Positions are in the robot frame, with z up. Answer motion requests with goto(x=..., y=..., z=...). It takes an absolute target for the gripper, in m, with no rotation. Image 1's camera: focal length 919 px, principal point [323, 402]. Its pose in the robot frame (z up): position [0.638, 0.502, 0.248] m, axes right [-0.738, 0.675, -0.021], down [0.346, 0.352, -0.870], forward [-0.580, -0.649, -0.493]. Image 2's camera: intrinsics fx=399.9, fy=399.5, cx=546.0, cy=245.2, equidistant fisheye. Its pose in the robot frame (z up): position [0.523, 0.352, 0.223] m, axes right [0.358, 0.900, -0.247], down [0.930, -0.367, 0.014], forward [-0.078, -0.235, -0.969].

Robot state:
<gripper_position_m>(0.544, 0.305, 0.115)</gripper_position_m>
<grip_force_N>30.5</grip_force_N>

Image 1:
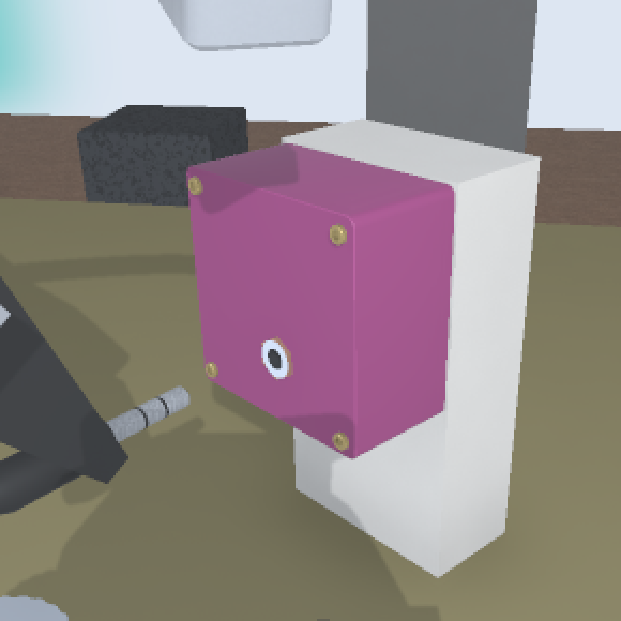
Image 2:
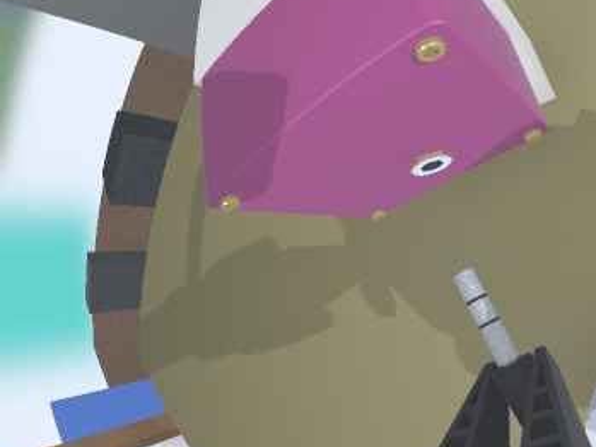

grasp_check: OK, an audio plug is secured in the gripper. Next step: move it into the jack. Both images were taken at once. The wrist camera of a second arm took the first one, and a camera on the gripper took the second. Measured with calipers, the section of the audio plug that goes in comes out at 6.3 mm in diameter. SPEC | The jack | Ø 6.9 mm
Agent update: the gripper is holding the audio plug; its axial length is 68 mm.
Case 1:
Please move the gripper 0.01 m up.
goto(x=0.544, y=0.305, z=0.125)
